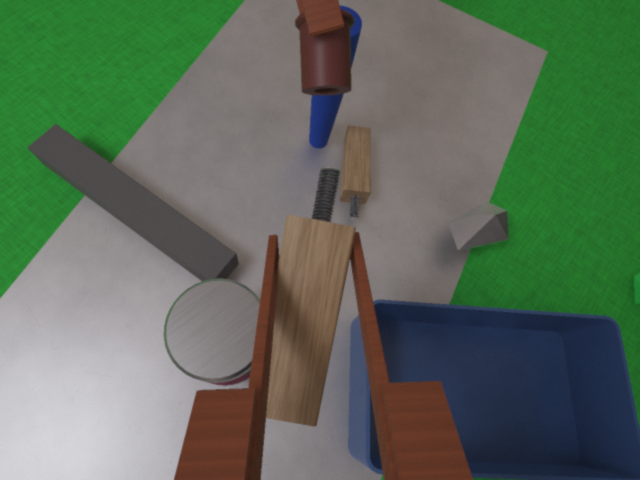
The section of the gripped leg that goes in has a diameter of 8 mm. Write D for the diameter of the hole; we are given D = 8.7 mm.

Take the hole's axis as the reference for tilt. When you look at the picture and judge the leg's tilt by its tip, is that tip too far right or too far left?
The tip is too far right.
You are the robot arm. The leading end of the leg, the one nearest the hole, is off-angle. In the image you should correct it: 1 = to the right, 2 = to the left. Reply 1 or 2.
2
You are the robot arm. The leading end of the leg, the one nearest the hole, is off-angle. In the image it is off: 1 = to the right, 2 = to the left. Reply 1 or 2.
1
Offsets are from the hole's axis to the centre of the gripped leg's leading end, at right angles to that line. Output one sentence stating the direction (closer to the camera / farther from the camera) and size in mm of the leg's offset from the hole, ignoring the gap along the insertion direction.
The leg is 4.8 mm closer to the camera.
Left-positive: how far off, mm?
-0.7 mm
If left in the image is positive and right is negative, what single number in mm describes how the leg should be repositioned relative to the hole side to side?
+0.7 mm
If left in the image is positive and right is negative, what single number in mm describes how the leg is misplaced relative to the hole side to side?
-0.7 mm
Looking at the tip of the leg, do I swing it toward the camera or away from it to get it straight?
Toward
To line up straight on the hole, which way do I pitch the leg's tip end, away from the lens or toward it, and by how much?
Toward the lens, 15°
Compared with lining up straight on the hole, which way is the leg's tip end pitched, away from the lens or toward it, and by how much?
Away from the lens, 15°
